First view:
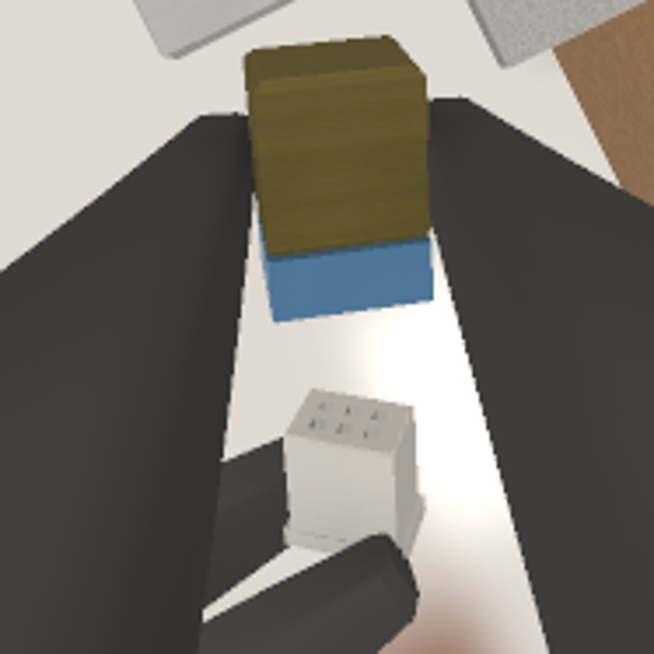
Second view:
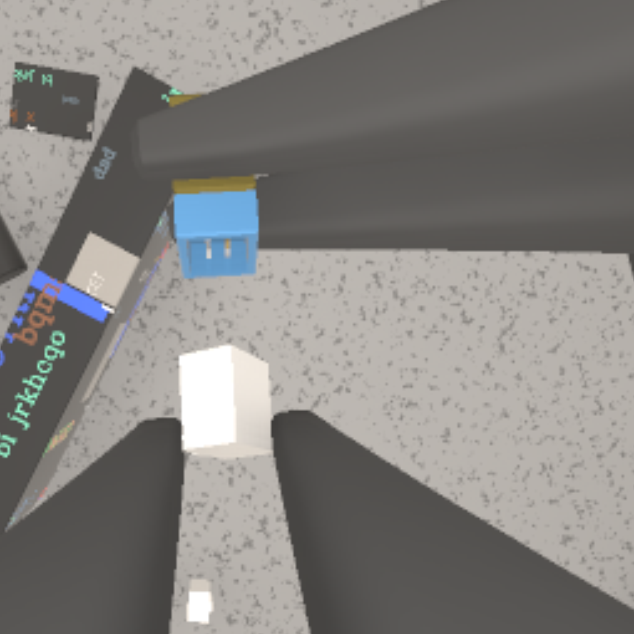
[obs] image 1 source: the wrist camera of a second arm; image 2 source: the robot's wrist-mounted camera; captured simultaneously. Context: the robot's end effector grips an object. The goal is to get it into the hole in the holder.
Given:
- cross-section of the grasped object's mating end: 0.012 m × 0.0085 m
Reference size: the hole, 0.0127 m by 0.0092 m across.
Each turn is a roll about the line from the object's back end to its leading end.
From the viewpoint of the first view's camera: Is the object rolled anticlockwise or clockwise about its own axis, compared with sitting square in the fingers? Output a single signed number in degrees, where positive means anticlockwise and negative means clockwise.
-28.3
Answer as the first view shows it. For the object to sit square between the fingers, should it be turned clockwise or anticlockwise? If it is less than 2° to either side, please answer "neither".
anticlockwise
